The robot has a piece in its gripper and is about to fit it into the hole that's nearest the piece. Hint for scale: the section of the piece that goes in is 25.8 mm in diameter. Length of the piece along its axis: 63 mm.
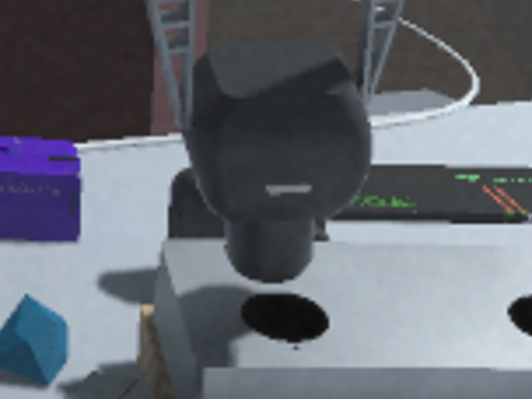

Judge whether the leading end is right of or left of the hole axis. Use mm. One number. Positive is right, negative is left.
-7.3

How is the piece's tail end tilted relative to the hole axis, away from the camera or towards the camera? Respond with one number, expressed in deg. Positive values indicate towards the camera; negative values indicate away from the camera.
+2.2

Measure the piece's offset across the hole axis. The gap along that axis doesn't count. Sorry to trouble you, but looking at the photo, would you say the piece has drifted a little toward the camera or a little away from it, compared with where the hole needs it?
away

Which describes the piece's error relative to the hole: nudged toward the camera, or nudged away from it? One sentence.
It's nudged away from the camera.

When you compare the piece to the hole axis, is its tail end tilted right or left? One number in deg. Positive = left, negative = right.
+4.7

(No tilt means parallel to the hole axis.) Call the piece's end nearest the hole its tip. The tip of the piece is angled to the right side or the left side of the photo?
It is angled to the right side.
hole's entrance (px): x=285, y=316
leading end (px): x=268, y=262
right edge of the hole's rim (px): x=329, y=324
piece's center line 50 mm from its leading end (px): x=276, y=111
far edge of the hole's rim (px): x=288, y=292
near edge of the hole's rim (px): x=281, y=341
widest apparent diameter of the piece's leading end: 75 px
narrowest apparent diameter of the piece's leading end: 42 px
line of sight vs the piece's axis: 56.1°
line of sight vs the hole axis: 56.8°
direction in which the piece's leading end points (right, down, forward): [-0.10, 0.73, 0.67]
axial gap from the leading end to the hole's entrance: 11.1 mm
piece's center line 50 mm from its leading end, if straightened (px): x=291, y=110
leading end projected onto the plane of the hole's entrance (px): x=263, y=293
